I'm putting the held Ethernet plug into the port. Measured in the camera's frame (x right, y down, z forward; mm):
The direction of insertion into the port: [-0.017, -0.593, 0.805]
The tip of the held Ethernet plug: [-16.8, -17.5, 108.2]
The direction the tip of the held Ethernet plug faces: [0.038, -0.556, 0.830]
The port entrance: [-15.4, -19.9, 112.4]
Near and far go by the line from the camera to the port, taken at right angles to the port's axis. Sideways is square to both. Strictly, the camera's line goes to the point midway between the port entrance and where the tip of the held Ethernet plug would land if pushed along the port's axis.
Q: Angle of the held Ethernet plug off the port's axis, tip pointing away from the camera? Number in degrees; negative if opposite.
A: +1.6

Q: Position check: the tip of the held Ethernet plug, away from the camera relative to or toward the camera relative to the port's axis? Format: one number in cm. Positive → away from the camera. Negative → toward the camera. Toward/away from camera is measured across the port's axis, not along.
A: -0.02

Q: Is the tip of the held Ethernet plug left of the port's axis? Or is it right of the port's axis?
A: Left

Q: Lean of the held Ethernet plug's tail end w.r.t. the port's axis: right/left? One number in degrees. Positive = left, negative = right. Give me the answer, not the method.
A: +3.7
